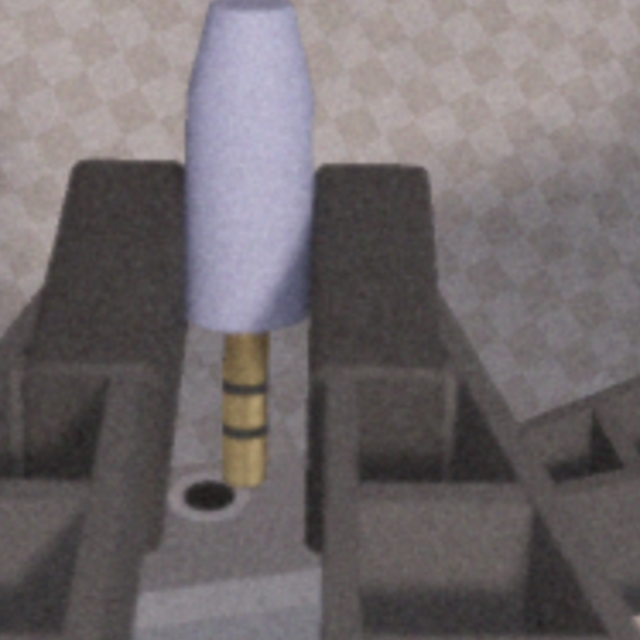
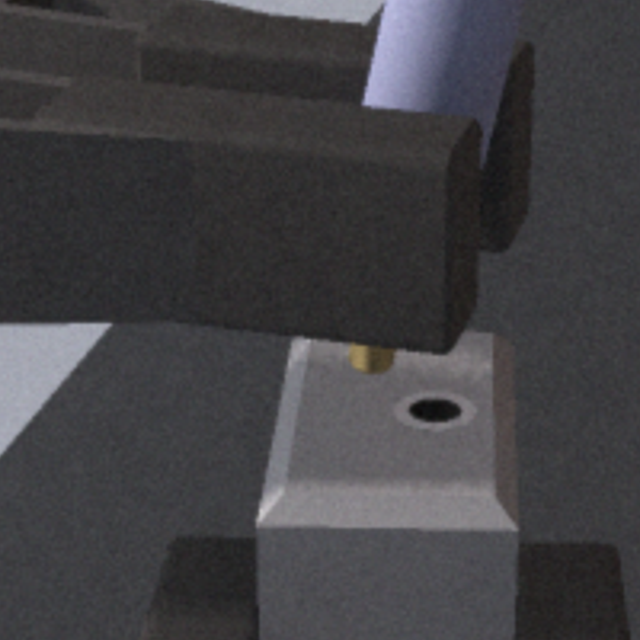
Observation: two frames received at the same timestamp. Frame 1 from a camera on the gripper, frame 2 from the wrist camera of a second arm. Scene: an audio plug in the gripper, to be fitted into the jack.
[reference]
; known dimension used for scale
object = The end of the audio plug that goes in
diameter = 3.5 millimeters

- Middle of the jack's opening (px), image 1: [209, 496]
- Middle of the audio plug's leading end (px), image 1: [244, 482]
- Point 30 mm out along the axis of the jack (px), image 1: [210, 163]
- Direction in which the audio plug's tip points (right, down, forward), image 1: [-0.03, 0.98, 0.19]
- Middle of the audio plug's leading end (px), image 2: [368, 366]
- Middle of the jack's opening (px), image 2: [435, 410]
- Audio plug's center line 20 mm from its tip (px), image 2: [424, 131]
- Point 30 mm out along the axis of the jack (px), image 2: [442, 45]
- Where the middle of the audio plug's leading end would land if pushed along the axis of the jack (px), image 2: [368, 420]
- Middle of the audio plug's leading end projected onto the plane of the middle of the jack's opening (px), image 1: [243, 532]
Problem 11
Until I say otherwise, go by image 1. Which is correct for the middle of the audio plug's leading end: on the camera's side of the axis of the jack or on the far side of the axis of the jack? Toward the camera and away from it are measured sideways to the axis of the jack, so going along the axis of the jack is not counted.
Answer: Camera's side
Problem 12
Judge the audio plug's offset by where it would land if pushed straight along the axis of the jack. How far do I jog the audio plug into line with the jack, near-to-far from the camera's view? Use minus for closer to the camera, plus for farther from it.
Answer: +4.7 mm
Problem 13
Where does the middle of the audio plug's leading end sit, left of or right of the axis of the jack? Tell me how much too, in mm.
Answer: 2.8 mm right
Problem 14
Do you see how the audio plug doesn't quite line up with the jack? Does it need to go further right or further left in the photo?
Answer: It needs to go further left.
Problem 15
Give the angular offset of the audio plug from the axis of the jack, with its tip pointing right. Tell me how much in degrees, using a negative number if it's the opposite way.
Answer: 0
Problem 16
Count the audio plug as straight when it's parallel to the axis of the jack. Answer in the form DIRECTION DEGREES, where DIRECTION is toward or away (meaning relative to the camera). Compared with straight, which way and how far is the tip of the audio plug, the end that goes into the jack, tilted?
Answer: toward 12
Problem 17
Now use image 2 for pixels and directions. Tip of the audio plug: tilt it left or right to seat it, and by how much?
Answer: Right by 11°
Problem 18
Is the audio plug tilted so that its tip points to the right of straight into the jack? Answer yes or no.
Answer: no
